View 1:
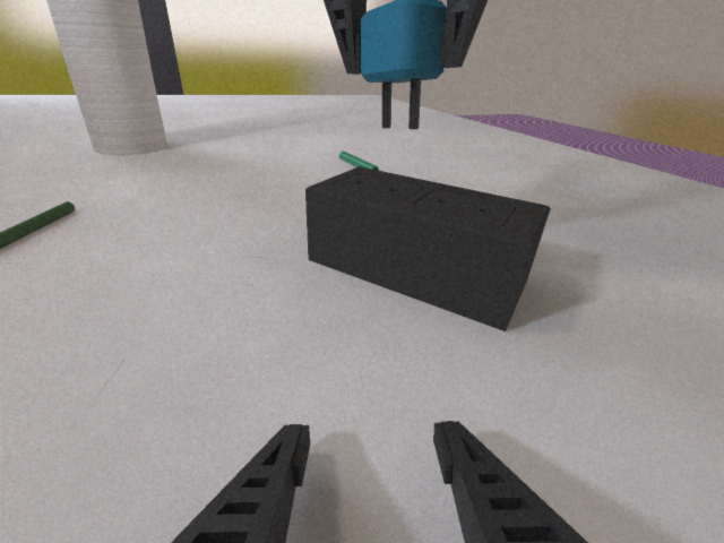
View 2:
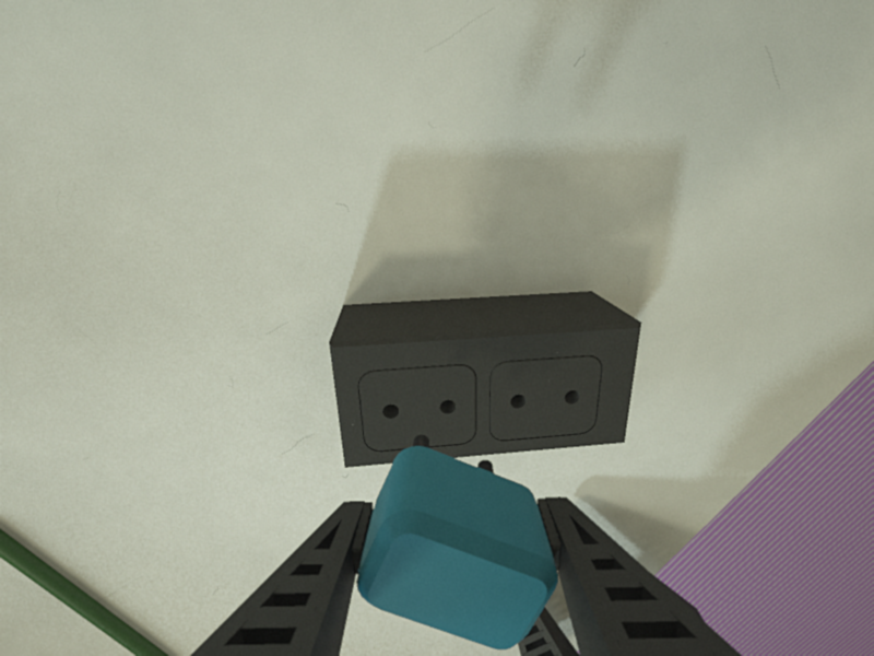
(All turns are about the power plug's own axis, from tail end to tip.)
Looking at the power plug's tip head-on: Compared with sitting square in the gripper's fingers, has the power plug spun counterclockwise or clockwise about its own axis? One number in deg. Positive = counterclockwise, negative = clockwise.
25.1
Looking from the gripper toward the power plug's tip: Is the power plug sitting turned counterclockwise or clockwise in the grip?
Clockwise
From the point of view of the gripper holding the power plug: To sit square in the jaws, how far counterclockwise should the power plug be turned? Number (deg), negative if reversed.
25.1
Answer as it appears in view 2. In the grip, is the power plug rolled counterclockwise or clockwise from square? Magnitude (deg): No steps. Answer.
Clockwise, 25.1 degrees
